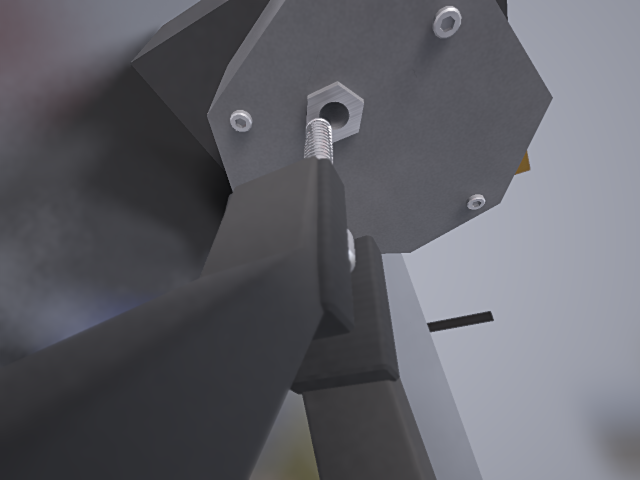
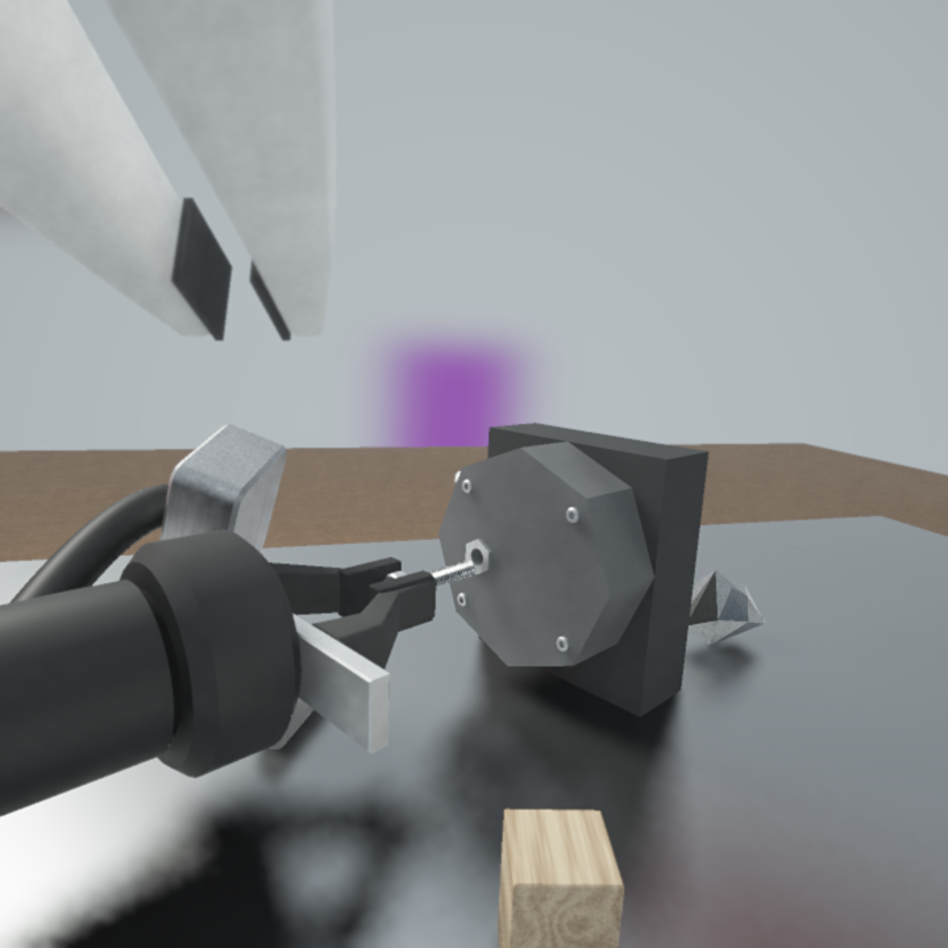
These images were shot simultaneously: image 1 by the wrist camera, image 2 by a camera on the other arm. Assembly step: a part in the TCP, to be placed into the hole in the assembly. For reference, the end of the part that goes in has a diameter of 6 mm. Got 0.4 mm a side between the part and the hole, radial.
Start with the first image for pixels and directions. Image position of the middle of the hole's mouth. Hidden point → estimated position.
(334, 116)
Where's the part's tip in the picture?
(318, 129)
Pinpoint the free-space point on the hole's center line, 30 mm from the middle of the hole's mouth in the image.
(338, 210)
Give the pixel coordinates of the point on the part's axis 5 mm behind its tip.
(318, 142)
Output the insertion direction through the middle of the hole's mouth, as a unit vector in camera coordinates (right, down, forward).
[0.00, -0.77, 0.64]
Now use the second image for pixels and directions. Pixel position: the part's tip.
(470, 567)
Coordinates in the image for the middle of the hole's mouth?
(476, 556)
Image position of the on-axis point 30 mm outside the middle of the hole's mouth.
(416, 573)
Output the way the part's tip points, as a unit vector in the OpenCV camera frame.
[0.71, -0.11, 0.69]
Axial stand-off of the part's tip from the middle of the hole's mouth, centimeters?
0.30 cm
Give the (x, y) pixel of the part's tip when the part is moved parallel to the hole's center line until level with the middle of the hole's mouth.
(476, 566)
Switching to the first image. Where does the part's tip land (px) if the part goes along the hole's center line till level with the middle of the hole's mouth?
(318, 122)
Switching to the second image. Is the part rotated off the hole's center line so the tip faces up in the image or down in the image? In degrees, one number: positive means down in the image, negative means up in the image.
0.0
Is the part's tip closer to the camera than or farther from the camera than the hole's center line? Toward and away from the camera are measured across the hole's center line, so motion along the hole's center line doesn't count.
Farther
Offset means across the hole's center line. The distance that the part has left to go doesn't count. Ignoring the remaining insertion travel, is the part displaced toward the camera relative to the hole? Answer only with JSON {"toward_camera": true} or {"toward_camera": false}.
{"toward_camera": false}
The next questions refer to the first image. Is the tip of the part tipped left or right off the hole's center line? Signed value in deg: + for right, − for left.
0.0
